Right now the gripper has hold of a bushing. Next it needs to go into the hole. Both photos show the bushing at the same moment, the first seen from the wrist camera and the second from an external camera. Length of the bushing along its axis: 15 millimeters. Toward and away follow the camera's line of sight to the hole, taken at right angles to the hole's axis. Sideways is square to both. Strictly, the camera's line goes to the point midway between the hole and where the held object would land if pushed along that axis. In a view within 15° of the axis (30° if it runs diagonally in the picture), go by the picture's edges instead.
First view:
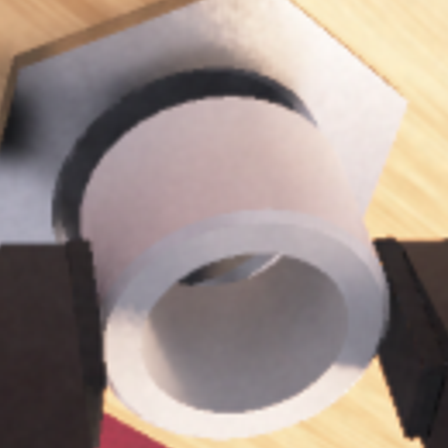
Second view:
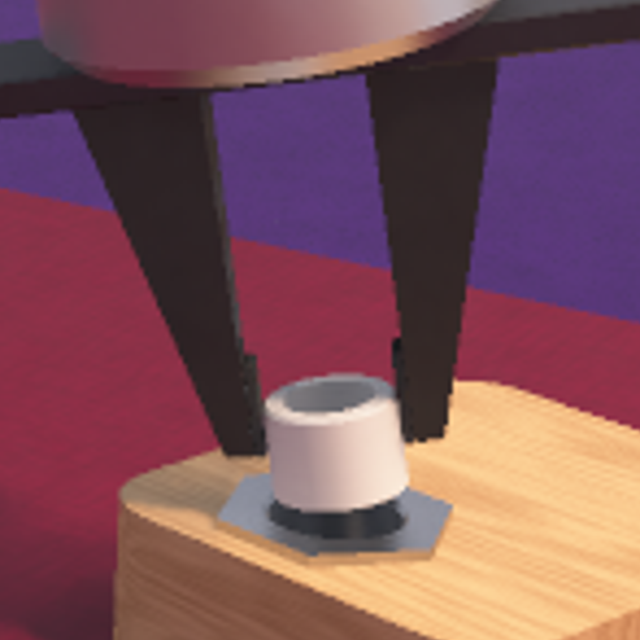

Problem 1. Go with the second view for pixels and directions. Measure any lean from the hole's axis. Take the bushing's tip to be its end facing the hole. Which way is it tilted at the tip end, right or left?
right
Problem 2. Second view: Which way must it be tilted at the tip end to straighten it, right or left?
left
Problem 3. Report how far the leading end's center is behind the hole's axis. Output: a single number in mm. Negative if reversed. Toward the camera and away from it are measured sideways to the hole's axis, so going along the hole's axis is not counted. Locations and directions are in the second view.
0.7
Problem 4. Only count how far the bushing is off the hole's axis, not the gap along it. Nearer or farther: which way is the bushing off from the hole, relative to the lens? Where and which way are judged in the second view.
Farther
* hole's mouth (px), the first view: (190, 191)
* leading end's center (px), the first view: (215, 212)
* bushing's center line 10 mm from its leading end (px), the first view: (235, 293)
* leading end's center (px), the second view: (340, 486)
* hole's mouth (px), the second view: (335, 511)
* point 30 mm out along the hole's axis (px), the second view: (346, 328)
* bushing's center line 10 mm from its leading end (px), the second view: (332, 425)
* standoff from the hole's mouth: 4.0 mm
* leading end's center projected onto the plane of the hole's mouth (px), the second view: (339, 509)
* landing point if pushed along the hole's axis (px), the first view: (199, 183)
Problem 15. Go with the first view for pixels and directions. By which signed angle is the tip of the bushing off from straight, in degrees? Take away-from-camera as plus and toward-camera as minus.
+5°
